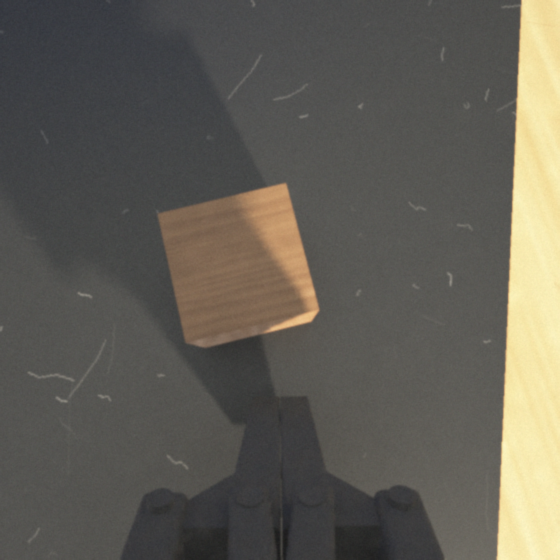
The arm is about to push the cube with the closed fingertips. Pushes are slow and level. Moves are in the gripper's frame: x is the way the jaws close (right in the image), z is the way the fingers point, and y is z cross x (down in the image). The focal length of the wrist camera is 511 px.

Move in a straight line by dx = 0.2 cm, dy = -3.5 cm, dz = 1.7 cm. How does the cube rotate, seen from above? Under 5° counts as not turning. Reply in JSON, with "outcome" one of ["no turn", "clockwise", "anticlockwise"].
{"outcome": "anticlockwise"}

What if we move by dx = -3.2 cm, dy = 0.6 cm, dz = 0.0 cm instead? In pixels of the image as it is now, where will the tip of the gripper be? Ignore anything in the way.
(150, 460)

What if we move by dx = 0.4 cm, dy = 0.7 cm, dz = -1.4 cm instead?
(297, 502)
